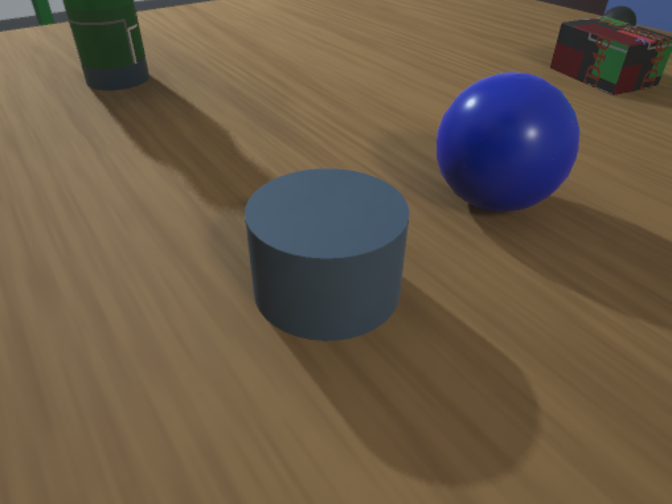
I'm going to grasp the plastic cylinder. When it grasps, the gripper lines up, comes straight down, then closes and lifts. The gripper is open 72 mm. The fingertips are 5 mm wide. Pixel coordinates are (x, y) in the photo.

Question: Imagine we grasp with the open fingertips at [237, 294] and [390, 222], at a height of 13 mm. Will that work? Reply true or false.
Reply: true
